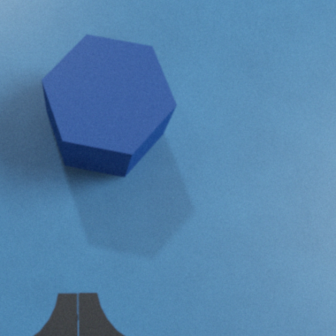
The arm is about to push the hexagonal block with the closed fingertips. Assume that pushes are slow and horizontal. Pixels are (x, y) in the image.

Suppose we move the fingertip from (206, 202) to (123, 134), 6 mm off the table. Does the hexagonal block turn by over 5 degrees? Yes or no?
No
